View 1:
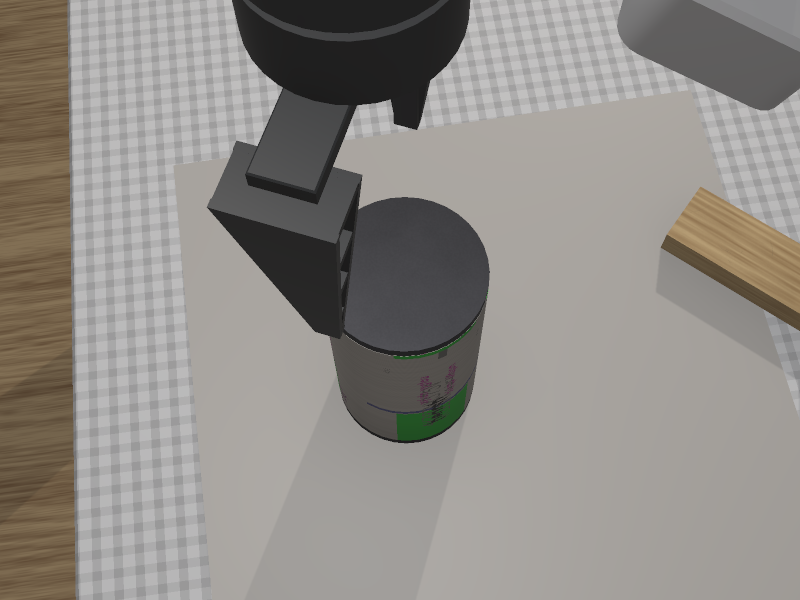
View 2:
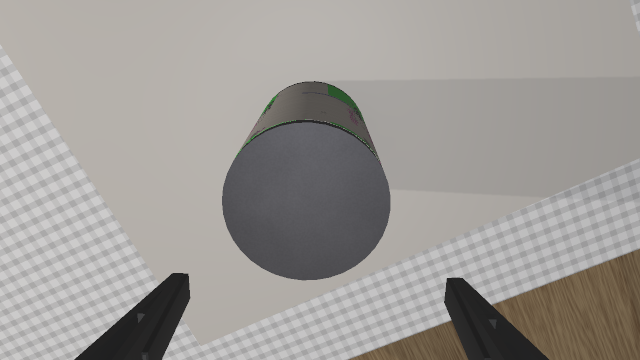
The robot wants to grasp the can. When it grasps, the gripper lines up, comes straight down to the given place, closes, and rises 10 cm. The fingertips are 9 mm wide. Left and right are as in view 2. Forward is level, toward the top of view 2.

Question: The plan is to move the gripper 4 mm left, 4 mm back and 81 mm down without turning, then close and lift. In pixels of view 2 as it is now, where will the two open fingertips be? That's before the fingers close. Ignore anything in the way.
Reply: (225, 206) and (396, 209)

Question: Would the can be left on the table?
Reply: No.

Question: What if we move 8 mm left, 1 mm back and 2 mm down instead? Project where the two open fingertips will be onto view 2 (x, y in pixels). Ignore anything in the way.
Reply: (165, 283) and (416, 287)

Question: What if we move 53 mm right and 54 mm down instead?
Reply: (349, 219) and (542, 222)

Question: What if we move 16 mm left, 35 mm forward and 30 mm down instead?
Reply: (157, 151) and (386, 155)

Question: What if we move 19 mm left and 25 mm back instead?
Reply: (138, 352) and (381, 356)

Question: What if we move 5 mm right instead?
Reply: (207, 285) and (462, 290)

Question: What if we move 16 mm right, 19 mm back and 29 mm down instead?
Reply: (254, 291) and (465, 294)
